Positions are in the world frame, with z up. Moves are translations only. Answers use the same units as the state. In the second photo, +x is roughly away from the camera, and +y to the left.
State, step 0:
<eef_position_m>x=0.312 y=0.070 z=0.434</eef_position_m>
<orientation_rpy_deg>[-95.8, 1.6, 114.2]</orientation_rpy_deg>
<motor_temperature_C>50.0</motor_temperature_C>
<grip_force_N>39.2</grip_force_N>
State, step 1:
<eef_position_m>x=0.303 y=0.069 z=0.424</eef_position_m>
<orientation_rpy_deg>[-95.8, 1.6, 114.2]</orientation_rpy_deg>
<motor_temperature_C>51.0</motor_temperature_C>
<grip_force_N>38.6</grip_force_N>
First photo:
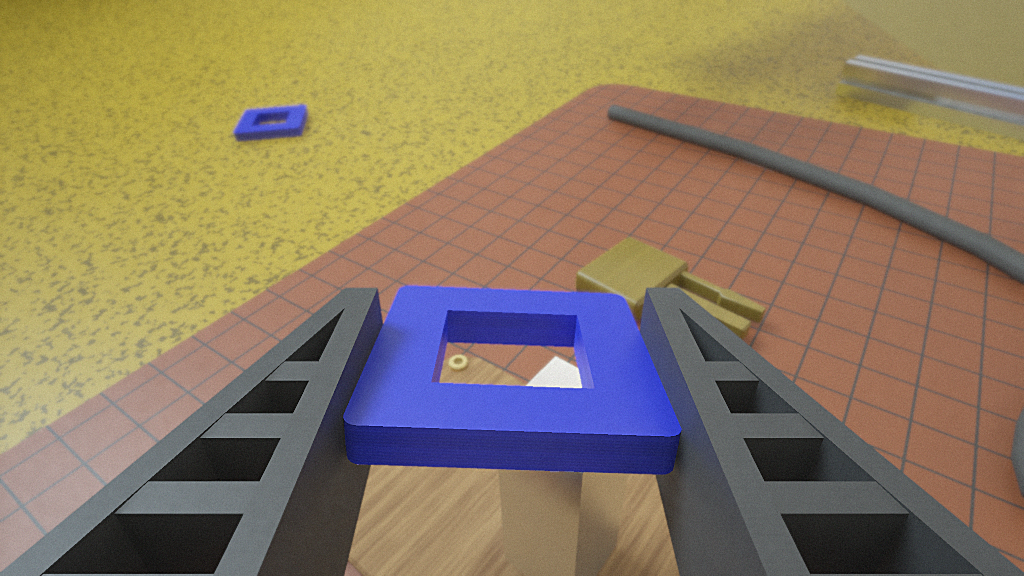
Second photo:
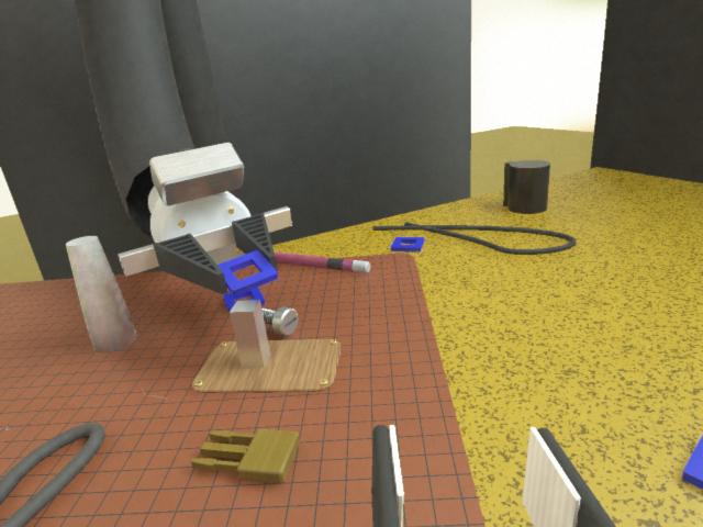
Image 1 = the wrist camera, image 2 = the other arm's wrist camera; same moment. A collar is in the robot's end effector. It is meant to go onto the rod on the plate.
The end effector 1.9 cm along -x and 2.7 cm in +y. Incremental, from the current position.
x=-0.019 y=0.027 z=0.000
